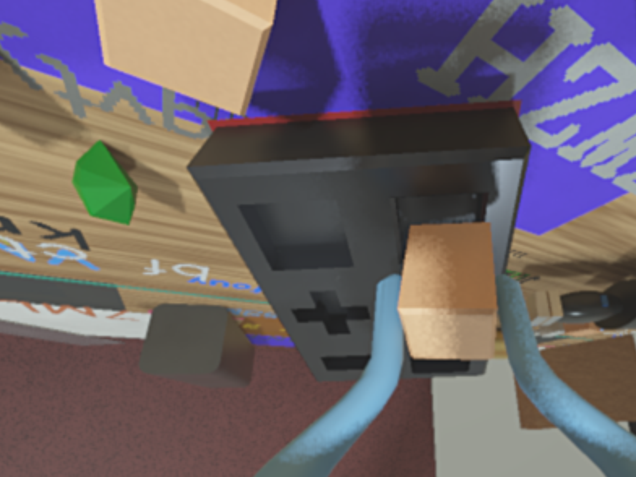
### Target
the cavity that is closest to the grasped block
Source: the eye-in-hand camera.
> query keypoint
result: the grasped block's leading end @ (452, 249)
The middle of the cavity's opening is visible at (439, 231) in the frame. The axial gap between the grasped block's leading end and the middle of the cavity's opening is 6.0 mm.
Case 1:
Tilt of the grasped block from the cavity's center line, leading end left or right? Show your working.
Leading end at (452, 249)
20 mm back along its center line: (449, 325)
If it were straight, that would be at (461, 326)
The difference has a component of 11.7 px left
At about 5.42 px/mm, that's 11.7 / 5.42 = 2.2 mm
Its tail end leans asin(2.2 / 20) = 6° that way, so its leading end points right
Answer: Right

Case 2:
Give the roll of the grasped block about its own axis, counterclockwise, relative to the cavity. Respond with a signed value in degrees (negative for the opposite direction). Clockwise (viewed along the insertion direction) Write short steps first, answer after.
Across its leading end, its midline runs from (419, 250) to (485, 248)
Matched to the cavity, that would run from (419, 248) to (485, 250)
So it's rolled about 4° counterclockwise
Answer: +4

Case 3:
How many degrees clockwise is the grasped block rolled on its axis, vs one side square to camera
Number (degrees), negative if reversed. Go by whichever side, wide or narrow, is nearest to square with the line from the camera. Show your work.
Across its leading end, its midline runs from (419, 250) to (485, 248)
Square to the camera, that would run from (419, 248) to (485, 250)
So it's rolled about 5° counterclockwise
Answer: -5

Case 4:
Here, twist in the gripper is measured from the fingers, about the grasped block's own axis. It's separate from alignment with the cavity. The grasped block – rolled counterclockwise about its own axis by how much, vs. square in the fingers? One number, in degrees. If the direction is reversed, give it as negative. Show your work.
Across its leading end, its midline runs from (419, 250) to (485, 248)
Square in the fingers, that would run from (419, 247) to (485, 252)
So it's rolled about 8° counterclockwise
Answer: +8

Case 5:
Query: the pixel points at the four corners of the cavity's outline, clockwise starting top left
(394, 201), (483, 196), (477, 257), (402, 261)

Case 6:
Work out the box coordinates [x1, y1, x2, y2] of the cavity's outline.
[394, 196, 483, 261]

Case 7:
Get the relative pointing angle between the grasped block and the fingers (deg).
6

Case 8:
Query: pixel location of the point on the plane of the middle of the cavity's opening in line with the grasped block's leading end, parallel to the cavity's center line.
(449, 231)
